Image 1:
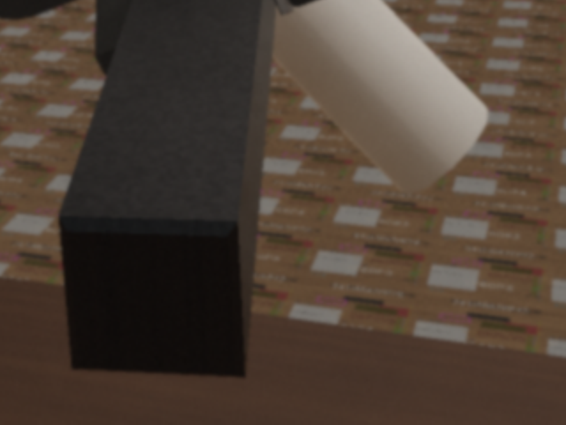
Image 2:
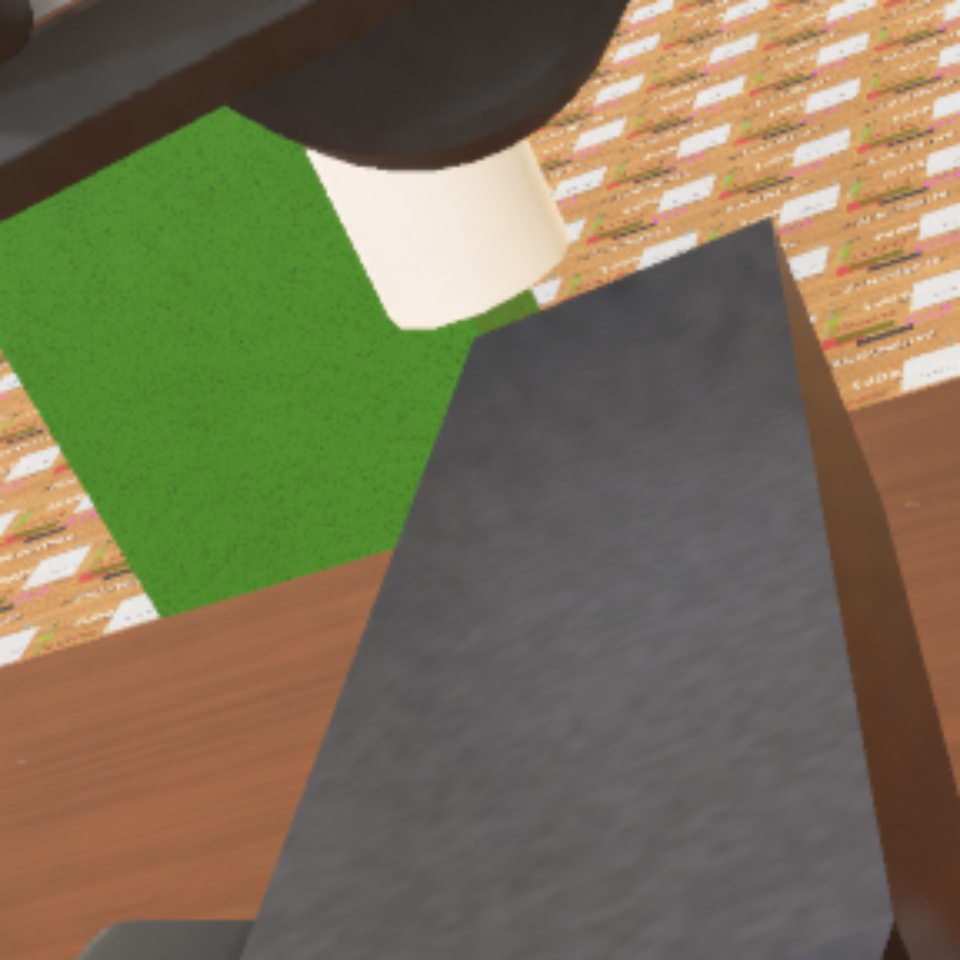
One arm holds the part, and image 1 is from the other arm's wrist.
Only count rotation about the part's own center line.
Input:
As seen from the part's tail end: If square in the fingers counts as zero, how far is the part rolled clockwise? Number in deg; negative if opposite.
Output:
-22
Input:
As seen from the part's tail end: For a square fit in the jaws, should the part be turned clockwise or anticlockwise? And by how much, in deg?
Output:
22° clockwise
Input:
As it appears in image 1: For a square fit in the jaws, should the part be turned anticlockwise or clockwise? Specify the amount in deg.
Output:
22° anticlockwise
